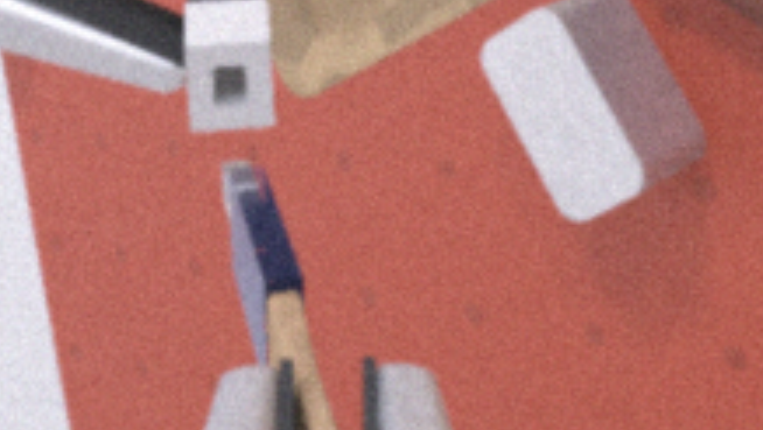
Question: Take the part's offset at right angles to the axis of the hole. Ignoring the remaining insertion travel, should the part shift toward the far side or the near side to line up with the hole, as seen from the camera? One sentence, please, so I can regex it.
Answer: It should shift toward the near side.
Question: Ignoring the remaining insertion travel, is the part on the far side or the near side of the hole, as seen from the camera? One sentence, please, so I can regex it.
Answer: It is on the far side.
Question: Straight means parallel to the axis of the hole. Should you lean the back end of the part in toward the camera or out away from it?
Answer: away
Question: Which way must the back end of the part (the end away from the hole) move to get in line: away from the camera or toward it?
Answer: Away from the camera
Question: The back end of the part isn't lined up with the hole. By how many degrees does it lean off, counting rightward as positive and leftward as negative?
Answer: +7°
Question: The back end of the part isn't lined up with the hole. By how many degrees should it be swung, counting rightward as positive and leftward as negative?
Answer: -7°
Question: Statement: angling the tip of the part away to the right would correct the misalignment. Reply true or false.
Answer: true
